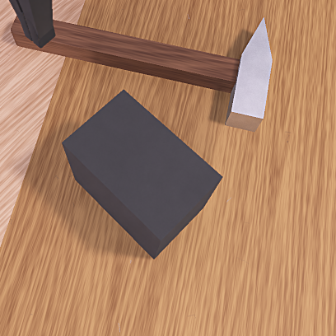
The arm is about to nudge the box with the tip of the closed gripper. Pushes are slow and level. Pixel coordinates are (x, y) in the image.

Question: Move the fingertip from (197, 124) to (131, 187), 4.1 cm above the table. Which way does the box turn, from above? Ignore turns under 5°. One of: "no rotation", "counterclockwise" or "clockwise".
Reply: no rotation
